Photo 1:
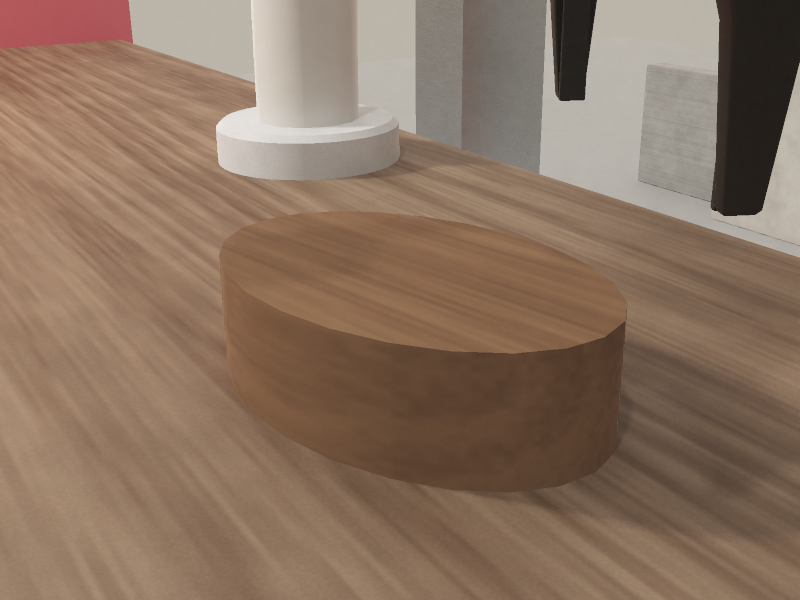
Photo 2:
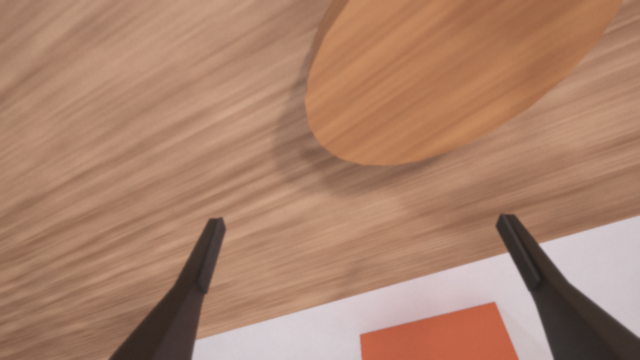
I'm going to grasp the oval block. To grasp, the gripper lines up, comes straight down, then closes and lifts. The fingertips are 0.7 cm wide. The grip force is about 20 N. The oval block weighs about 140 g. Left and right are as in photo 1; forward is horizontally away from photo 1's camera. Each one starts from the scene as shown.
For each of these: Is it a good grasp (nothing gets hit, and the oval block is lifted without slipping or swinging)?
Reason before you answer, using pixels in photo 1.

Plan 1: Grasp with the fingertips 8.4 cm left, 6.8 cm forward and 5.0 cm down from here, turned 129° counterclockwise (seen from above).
Open fingertips: (128, 308) and (397, 227)
Their height above the table: 2.0 cm
Way in: clear.
The fingers overlap it by 1.3 cm from their tips.
They meet a corner or a slope.
That's too steep for friction to hold.
Answer: No.

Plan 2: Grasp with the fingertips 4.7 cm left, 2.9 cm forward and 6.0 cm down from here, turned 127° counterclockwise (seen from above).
Open fingertips: (249, 412) and (530, 302)
Their height above the table: 1.0 cm
Way in: clear.
The fingers overlap it by 2.2 cm from their tips.
Width at the pads: 7.7 cm
Once gripped, the pads press on it head-on.
Weight: about 140 g
Center of mass: (408, 328), 0.3 cm horizontally from the middle of where it's gripped
The pads can hold that.
Answer: Yes.

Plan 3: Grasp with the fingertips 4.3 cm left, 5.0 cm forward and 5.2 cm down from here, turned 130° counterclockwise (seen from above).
Open fingertips: (285, 344) and (529, 249)
Their height above the table: 1.8 cm
Way in: a finger hits the oval block at (270, 289).
Answer: No.

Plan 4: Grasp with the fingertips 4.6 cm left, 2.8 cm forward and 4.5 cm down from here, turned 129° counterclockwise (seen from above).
Open fingertips: (255, 356) and (533, 252)
Their height above the table: 2.5 cm
Way in: clear.
The fingers overlap it by 0.8 cm from their tips.
Width at the pads: 7.7 cm
Once gripped, the pads press on it head-on.
Weight: about 140 g
Center of mass: (408, 328), 0.2 cm horizontally from the middle of where it's gripped
The pads can hold that.
Answer: Yes.

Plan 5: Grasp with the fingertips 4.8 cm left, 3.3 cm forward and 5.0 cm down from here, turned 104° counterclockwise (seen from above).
Open fingertips: (214, 334) and (571, 283)
Their height above the table: 2.0 cm
Way in: clear.
The fingers overlap it by 1.2 cm from their tips.
Width at the pads: 8.1 cm
Once gripped, the pads press on it about 15° from head-on.
Weight: about 140 g
Center of mass: (408, 328), 0.5 cm horizontally from the middle of where it's gripped
The pads can hold that.
Answer: Yes.
